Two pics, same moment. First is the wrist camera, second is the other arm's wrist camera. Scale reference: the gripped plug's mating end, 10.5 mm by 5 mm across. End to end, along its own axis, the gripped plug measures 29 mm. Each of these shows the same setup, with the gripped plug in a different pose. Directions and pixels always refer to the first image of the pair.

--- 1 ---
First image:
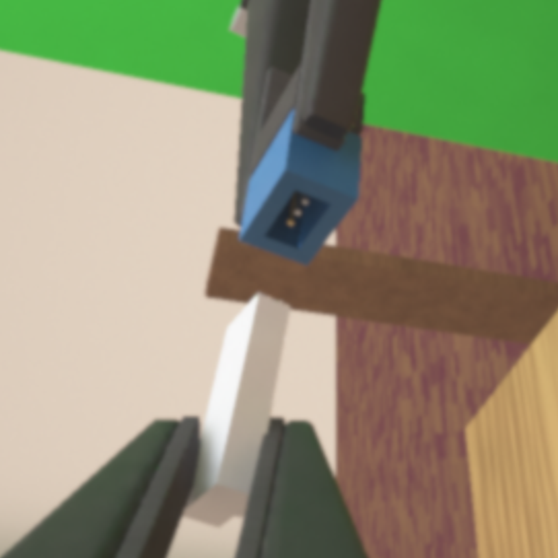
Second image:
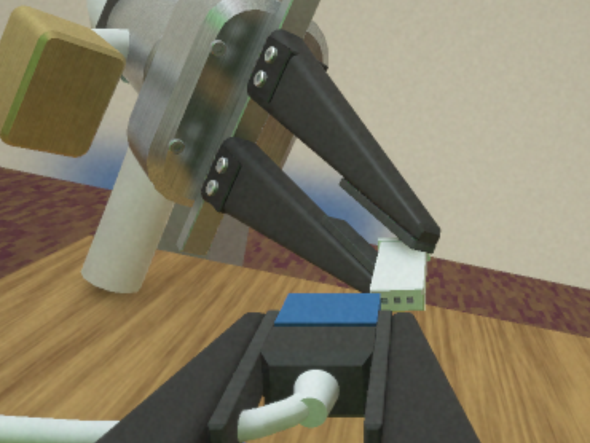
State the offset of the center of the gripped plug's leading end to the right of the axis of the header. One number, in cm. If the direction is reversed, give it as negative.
-0.3
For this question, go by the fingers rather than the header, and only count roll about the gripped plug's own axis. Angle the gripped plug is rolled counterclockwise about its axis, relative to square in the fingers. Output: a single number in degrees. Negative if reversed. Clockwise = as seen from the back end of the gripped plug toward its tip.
-29.4
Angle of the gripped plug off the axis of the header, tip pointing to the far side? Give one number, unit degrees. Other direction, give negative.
-1.0
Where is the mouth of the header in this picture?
(296, 220)
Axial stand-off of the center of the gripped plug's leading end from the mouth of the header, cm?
1.0 cm

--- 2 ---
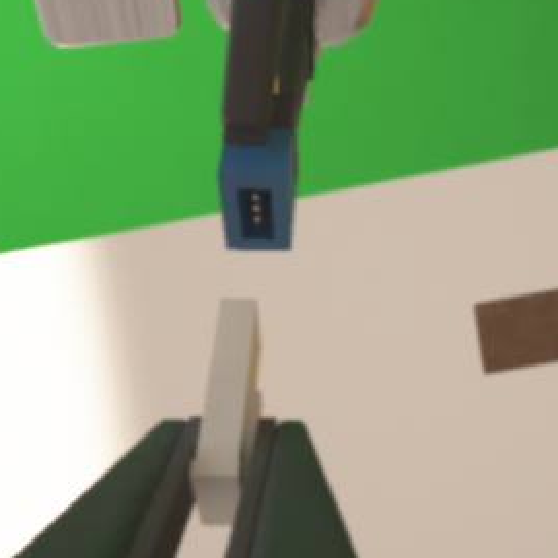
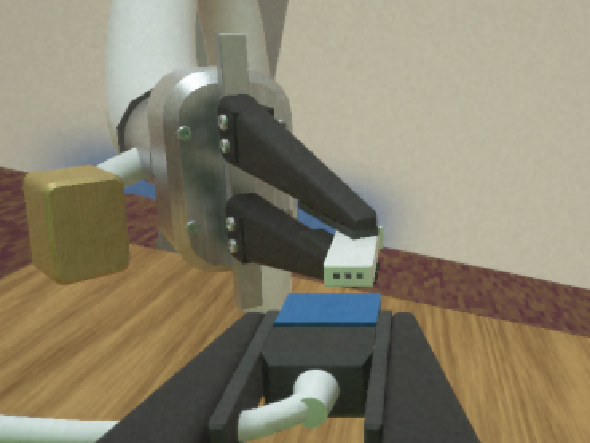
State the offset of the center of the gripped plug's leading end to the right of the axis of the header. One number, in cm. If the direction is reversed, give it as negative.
0.0
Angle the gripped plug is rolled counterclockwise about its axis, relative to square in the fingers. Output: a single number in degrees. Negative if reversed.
0.0
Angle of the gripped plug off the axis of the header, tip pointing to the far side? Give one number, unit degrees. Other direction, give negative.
0.0
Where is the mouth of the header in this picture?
(255, 214)
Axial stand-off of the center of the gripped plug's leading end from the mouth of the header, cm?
2.3 cm

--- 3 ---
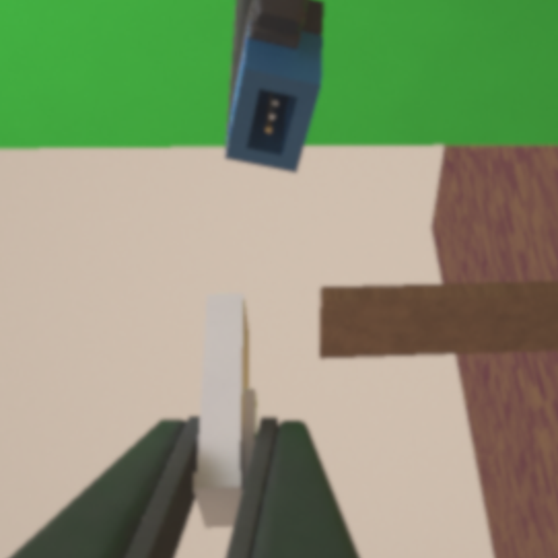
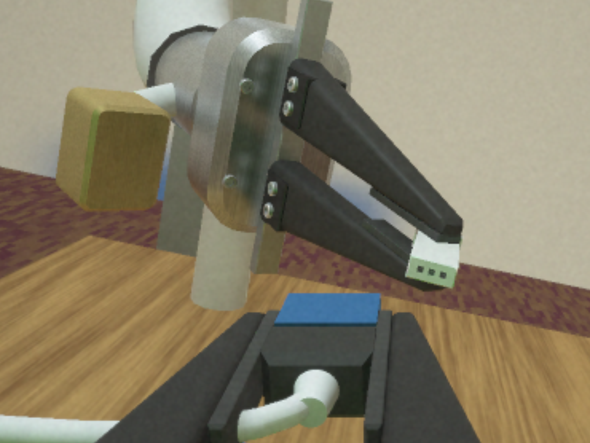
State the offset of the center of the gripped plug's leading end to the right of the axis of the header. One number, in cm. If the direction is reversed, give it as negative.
-0.3
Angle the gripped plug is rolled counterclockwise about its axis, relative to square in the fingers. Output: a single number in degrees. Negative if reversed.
-0.2
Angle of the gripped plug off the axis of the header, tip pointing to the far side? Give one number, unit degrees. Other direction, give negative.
-4.6
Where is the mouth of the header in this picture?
(271, 123)
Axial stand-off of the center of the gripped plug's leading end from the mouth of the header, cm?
2.2 cm

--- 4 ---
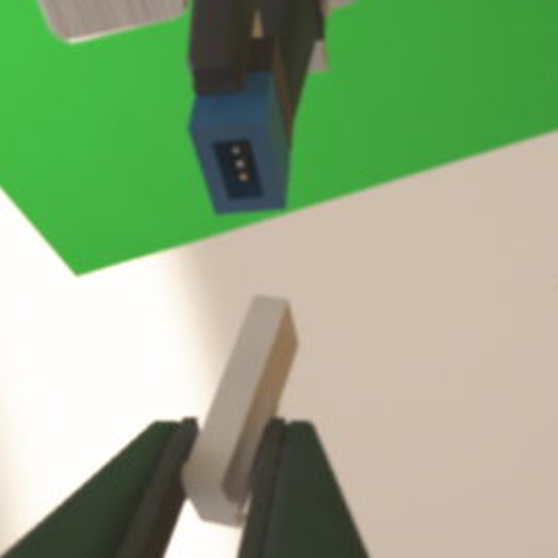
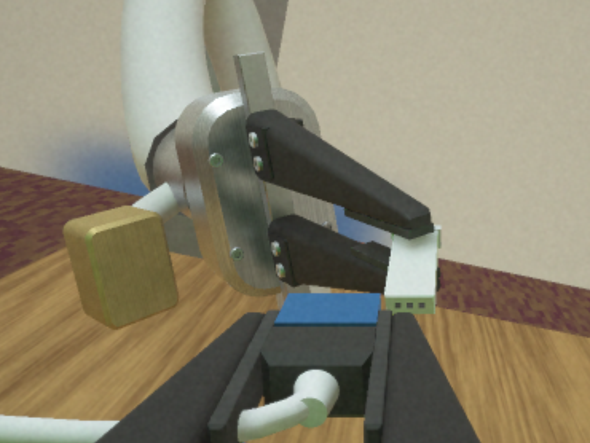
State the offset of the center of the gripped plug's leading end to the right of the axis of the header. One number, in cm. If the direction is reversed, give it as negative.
+0.8
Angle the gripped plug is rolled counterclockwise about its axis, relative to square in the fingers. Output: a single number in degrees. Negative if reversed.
+6.4
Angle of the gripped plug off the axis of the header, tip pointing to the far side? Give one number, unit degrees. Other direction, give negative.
-6.8
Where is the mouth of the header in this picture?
(238, 170)
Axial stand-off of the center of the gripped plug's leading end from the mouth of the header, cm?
1.8 cm

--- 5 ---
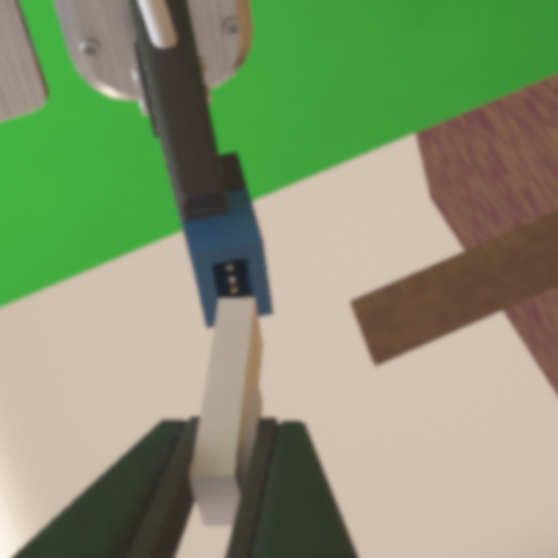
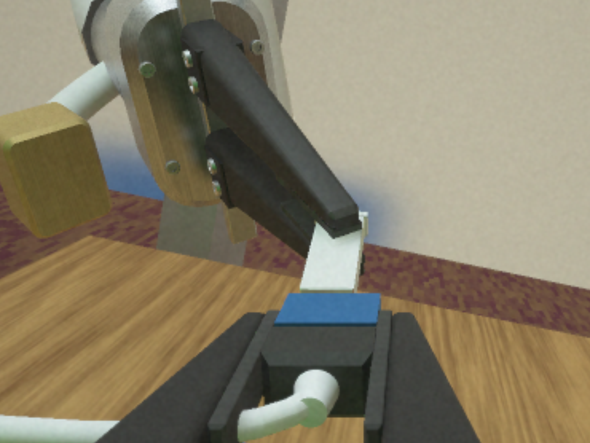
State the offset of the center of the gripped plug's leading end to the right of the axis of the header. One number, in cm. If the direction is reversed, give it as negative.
0.0
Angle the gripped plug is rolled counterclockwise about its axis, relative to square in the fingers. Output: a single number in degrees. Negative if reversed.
+3.2
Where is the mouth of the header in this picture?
(233, 286)
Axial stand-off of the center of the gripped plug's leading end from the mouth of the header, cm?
1.0 cm

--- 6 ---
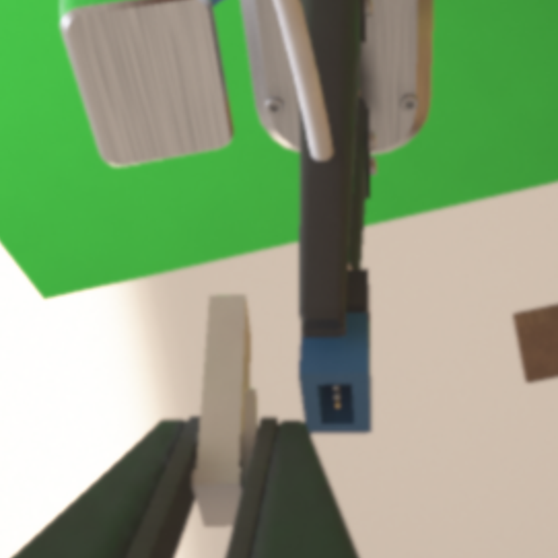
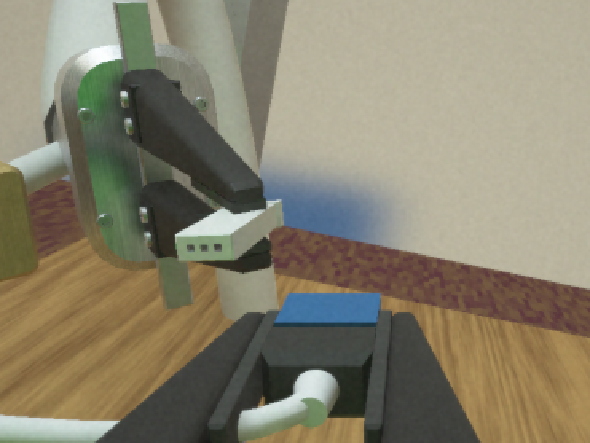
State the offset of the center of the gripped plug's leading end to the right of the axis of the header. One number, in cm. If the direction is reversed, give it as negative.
-1.7
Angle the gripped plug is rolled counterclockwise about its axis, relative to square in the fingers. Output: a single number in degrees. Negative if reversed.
-0.1
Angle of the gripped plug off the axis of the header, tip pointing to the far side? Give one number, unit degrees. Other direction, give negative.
-4.4
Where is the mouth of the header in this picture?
(336, 404)
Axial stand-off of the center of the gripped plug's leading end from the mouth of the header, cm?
0.1 cm
